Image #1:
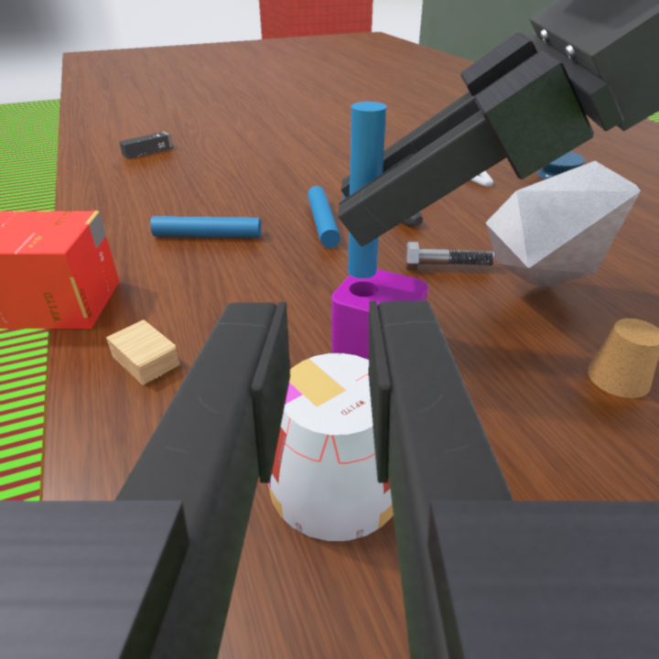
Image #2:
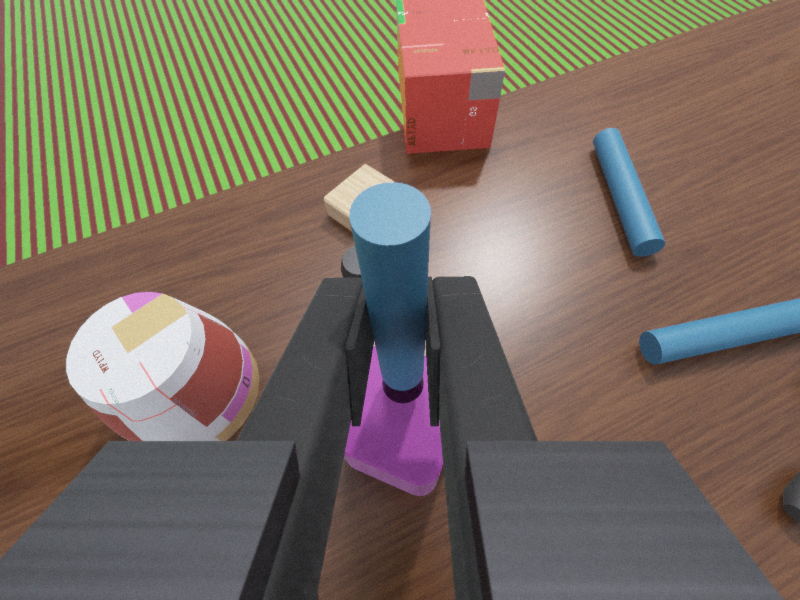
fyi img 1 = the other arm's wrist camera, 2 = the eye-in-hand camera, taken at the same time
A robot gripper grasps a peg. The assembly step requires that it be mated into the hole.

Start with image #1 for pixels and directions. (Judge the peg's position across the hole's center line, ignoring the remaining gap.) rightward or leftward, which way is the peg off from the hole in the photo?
leftward
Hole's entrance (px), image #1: (363, 289)
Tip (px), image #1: (362, 271)
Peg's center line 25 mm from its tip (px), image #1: (364, 224)
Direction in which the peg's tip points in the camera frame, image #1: [0.00, 0.79, 0.61]
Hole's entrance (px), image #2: (402, 382)
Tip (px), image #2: (402, 369)
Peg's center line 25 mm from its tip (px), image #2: (399, 337)
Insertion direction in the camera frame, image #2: [0.03, 0.49, 0.87]
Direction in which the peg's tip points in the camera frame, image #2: [0.03, 0.49, 0.87]
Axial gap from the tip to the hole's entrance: 10.3 mm
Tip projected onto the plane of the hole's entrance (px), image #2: (403, 380)
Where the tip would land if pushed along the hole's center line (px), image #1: (361, 288)
